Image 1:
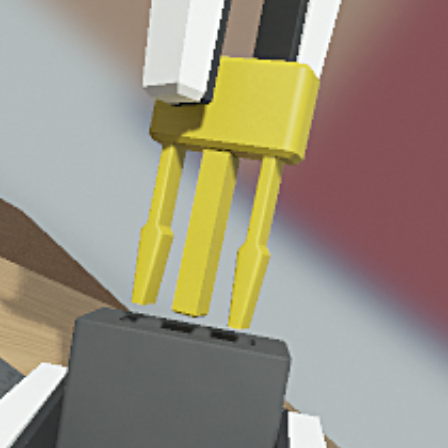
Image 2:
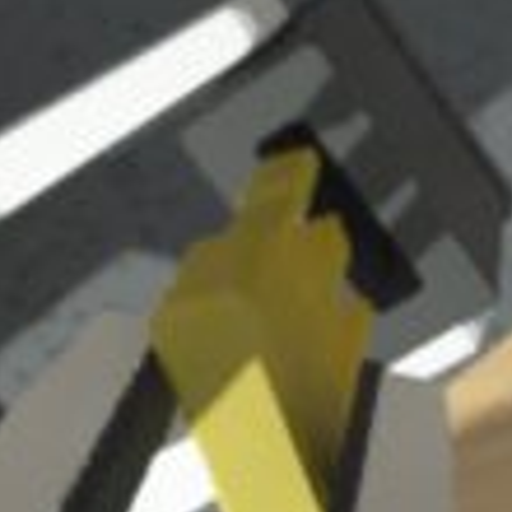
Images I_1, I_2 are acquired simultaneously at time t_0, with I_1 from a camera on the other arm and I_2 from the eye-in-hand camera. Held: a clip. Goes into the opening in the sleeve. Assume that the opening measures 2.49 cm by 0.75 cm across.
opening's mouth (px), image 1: [187, 329]
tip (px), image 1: [189, 314]
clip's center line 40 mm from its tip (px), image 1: [235, 91]
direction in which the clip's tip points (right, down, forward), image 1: [-0.20, 0.98, 0.05]
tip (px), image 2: [318, 239]
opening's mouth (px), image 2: [339, 217]
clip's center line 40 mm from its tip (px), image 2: [260, 425]
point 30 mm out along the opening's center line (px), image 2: [294, 334]
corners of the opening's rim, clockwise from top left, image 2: [248, 147], [301, 112], [429, 287], [375, 319]
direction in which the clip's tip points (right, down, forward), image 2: [0.11, -0.28, 0.95]
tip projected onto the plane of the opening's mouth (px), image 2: [322, 228]
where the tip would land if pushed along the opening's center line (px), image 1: [186, 331]
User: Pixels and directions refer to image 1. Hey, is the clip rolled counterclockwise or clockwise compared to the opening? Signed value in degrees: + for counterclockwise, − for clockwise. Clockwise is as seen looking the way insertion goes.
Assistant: -17
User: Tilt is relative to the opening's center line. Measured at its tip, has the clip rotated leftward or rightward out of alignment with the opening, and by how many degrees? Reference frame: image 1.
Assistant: Leftward, 2°
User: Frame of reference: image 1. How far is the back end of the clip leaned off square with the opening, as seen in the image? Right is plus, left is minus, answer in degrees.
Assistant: 2°
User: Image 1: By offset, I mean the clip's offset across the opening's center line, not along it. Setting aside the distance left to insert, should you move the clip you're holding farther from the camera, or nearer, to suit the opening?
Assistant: Farther
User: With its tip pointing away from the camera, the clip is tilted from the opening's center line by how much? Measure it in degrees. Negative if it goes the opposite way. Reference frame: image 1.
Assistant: -1
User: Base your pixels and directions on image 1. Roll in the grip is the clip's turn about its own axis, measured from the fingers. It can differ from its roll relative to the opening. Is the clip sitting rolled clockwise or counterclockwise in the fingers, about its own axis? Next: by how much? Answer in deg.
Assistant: counterclockwise, 29 degrees
